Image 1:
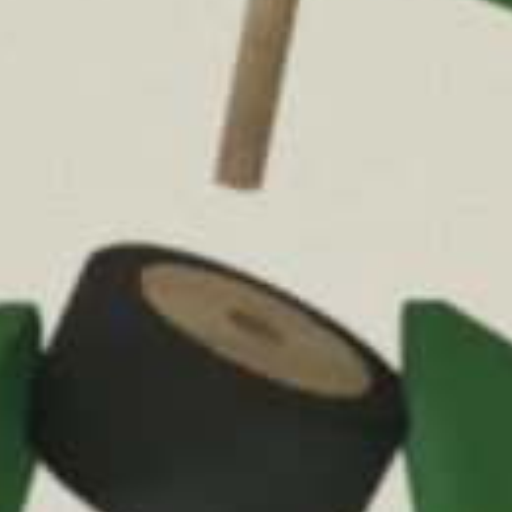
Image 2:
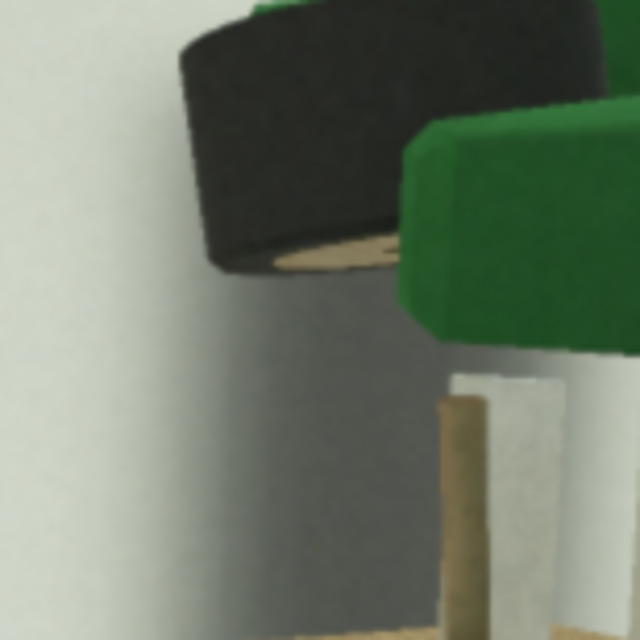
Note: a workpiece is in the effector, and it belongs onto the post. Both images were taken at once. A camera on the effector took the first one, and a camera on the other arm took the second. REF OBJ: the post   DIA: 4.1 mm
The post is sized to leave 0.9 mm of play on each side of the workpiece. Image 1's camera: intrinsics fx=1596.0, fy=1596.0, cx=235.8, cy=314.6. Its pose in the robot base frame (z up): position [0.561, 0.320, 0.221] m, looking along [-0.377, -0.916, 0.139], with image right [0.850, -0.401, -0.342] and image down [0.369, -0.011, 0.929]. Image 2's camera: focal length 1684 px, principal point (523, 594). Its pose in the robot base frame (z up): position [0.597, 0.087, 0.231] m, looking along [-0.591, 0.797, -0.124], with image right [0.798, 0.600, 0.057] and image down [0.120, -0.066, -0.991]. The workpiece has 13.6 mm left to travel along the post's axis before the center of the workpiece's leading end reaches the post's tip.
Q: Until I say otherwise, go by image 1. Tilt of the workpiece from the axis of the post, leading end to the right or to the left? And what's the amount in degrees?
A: 14° right

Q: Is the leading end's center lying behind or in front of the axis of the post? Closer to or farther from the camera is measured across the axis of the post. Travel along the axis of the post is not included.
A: Behind

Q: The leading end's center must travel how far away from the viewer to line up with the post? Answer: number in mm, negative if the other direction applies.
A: -5.7

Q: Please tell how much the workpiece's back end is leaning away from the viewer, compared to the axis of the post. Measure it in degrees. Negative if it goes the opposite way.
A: 0
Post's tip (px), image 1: (237, 184)
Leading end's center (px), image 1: (256, 326)
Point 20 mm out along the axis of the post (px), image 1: (194, 406)
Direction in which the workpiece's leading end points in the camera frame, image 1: [0.42, -0.86, -0.29]
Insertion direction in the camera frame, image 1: [0.19, -0.94, -0.30]
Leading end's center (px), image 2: (417, 247)
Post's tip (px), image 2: (463, 399)
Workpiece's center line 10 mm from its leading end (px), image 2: (400, 117)
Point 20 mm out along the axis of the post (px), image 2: (458, 156)
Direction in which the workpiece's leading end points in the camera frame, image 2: [0.12, 0.99, 0.12]
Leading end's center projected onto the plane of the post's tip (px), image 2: (422, 417)
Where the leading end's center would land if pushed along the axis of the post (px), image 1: (287, 179)
